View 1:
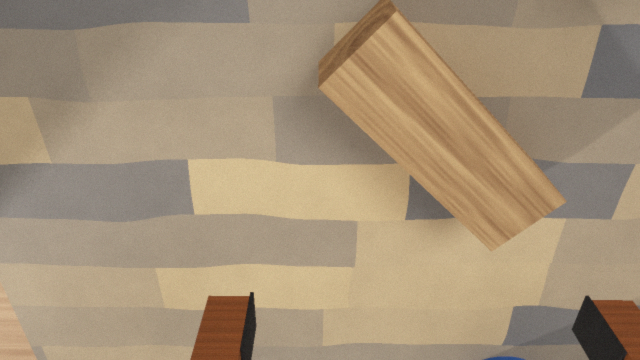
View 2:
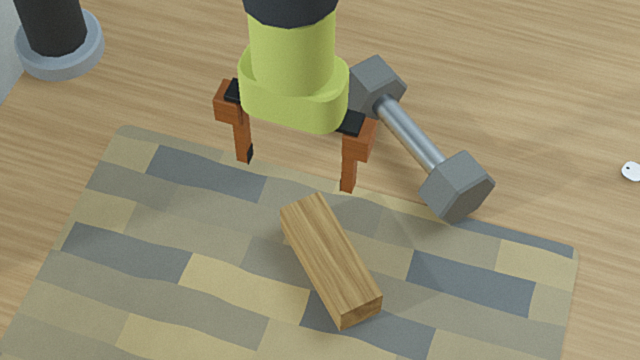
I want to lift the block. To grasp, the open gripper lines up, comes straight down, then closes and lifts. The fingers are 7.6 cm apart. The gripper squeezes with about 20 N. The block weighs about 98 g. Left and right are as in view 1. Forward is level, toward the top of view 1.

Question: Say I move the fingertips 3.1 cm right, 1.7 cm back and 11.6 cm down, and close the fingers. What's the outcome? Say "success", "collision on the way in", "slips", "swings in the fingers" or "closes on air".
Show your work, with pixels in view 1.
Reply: Open fingertips: (355, 149) and (518, 151)
Their height above the table: 1.6 cm
Way in: a finger hits the block at (535, 165).
Answer: collision on the way in
